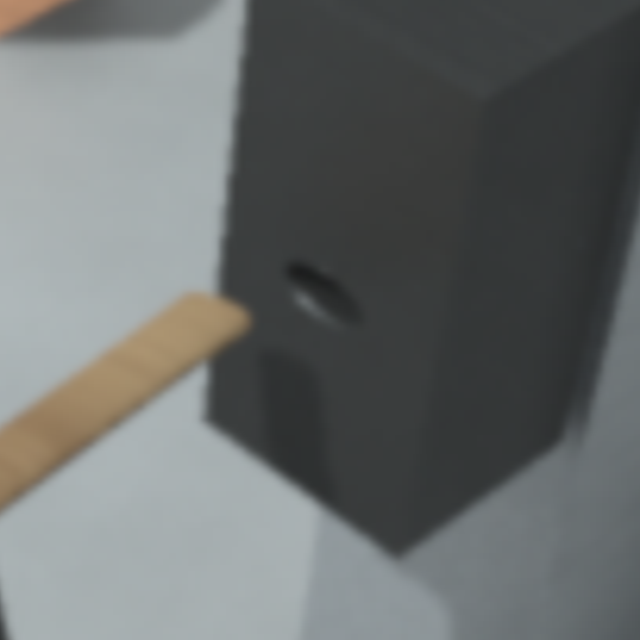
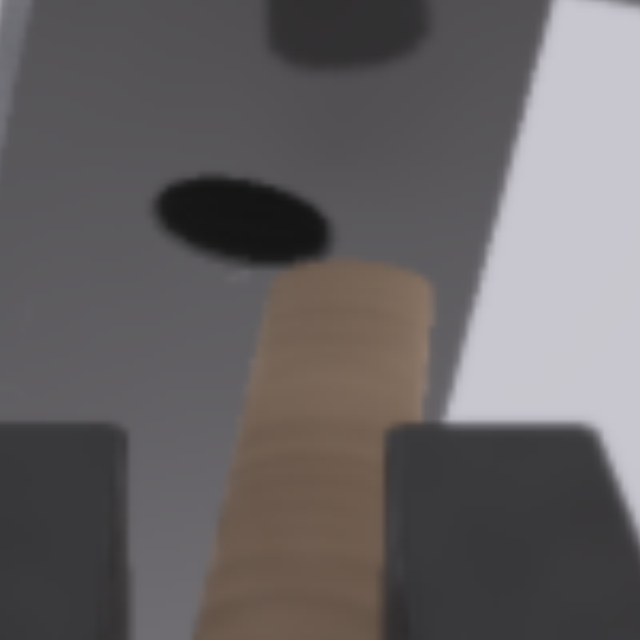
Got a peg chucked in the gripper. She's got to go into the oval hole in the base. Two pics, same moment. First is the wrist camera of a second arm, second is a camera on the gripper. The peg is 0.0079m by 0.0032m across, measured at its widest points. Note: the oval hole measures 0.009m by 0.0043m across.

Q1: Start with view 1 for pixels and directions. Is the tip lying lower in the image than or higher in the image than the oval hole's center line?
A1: Higher

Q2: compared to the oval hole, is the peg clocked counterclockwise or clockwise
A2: counterclockwise

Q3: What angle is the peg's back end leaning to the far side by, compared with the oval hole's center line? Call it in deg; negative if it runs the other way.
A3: -2

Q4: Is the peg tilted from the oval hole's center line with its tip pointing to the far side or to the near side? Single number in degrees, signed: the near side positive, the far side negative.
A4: -2

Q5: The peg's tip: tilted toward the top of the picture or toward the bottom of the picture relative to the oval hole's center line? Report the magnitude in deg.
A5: Up, 4°

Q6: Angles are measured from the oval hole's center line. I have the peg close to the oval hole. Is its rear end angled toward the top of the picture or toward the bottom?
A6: Bottom

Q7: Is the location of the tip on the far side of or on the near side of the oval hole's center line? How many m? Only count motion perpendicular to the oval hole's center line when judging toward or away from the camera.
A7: Far side, 0.0038 m

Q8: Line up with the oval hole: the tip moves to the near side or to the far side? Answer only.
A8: Near side
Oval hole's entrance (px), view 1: (323, 296)
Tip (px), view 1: (221, 308)
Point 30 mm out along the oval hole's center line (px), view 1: (77, 451)
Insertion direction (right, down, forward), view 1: [0.76, -0.47, 0.46]
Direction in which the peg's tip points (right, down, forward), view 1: [0.71, -0.51, 0.49]
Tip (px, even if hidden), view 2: (352, 286)
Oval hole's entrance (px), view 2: (243, 222)
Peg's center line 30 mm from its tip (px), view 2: (308, 564)
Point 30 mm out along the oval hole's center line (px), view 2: (231, 487)
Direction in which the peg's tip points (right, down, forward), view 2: [0.09, -0.31, 0.95]
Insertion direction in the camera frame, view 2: [0.01, -0.33, 0.95]
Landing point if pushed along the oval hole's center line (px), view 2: (350, 230)
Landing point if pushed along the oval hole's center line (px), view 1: (278, 273)

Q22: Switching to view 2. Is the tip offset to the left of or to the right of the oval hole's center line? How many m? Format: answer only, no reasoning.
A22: Right, 0.0054 m

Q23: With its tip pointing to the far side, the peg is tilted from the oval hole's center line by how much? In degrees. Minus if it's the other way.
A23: 1
